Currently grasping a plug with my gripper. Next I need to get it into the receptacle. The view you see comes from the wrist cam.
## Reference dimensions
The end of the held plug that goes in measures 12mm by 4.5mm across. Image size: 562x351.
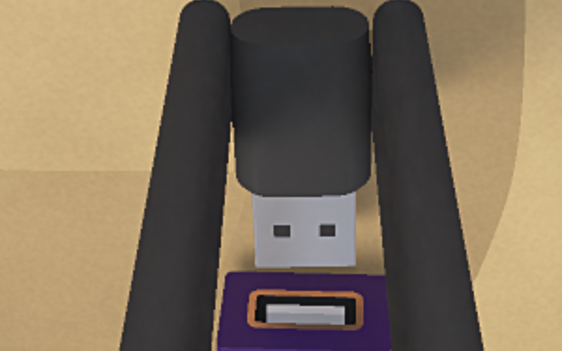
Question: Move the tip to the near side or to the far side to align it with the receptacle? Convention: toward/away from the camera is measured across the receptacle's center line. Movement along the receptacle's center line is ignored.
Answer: Near side
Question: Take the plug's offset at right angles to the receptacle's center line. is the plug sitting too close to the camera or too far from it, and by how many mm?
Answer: too far from the camera, 2.3 mm
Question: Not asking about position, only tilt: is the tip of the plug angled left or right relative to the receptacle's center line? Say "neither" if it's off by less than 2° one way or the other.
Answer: neither
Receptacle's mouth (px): (305, 309)
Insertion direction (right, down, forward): [0.00, 0.86, 0.51]
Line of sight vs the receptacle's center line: 46°
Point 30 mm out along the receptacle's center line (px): (306, 104)
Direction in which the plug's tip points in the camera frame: [0.02, 0.86, 0.51]
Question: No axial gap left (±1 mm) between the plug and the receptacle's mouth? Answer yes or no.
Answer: No
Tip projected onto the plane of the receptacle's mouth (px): (305, 296)
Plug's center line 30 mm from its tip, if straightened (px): (306, 41)
